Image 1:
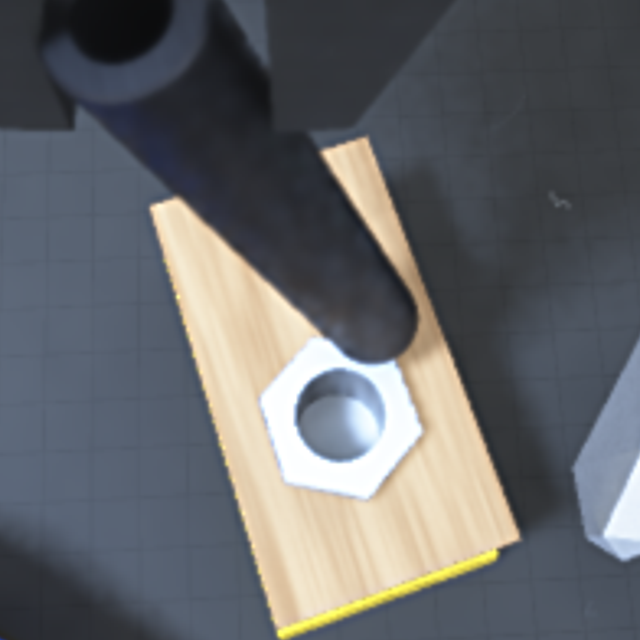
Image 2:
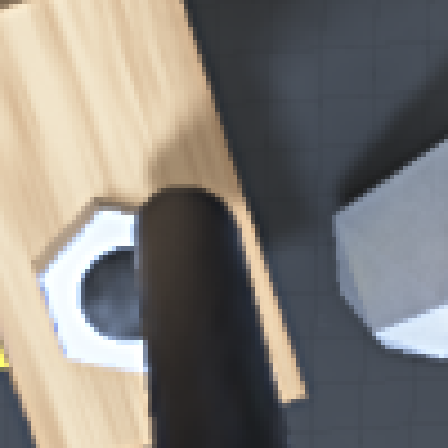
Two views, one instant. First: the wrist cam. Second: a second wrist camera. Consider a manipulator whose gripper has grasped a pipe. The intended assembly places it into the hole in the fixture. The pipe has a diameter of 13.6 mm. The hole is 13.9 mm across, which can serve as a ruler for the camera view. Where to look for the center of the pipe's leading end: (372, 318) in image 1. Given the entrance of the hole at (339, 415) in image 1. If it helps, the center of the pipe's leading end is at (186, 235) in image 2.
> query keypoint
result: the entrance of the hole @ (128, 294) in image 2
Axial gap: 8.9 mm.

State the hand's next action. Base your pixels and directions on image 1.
Tilt the pipe's tail end 13° to the right, pivoting on its tip. Move the pipe 4.7 mm to the left and 12.3 mm toward the bottom of the picture. Then guide it straight in.
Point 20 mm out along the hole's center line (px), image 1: (343, 391)
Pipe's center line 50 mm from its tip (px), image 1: (291, 219)
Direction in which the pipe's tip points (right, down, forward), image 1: [0.23, 0.39, 0.90]
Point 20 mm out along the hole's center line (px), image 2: (172, 370)
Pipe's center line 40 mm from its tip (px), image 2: (212, 396)
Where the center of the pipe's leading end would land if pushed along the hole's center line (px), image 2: (166, 207)
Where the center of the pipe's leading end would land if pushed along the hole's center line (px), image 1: (370, 331)
